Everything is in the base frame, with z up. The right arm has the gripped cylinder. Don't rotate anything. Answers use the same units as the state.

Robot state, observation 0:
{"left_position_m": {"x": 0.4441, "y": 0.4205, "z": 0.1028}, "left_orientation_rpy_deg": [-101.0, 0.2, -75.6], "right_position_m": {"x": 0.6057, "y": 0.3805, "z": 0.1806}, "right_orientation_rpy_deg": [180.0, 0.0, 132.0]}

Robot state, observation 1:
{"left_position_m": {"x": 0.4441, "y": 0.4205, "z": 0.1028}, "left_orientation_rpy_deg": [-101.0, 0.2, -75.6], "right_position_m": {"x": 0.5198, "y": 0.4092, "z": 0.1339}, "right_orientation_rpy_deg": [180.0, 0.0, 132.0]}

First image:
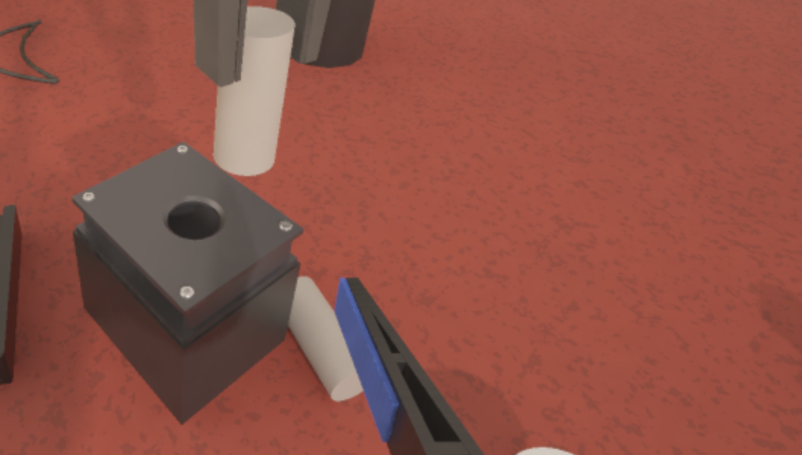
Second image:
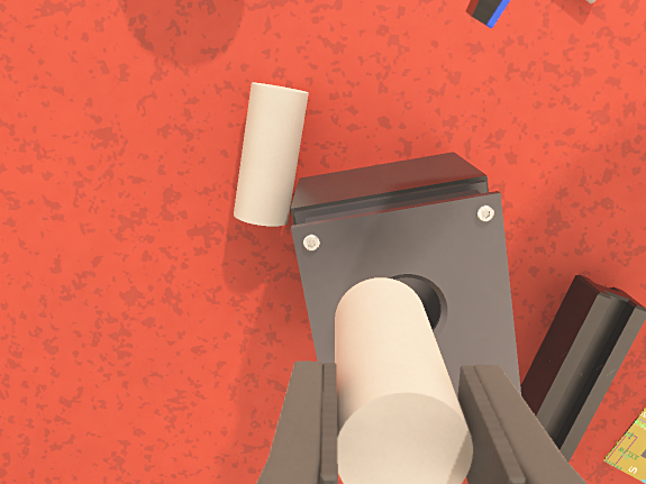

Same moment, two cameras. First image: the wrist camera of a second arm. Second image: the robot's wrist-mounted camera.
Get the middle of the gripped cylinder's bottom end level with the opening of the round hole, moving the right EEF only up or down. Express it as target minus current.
{"x": 0.0000, "y": 0.0000, "z": -0.0392}
